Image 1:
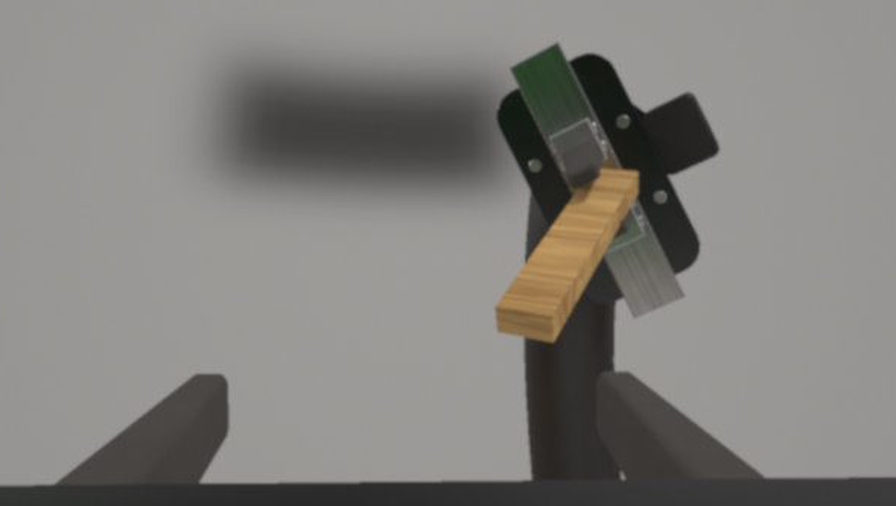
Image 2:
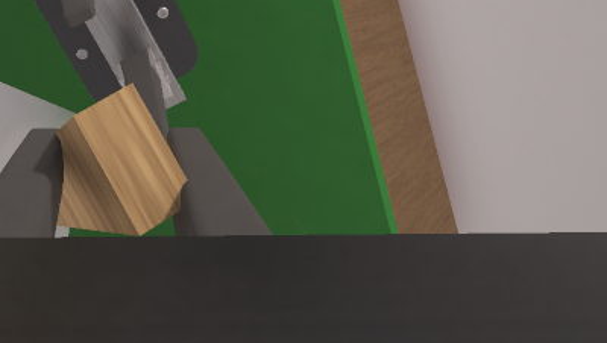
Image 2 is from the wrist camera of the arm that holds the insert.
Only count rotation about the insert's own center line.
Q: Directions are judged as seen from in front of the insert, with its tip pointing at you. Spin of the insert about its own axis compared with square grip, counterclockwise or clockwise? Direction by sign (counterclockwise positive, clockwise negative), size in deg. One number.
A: -30.0

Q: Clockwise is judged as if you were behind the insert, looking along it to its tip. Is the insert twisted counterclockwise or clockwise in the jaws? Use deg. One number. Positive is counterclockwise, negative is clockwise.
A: +30.0

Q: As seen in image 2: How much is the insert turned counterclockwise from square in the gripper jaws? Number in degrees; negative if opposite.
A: +30.0

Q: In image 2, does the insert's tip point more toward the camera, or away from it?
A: Away
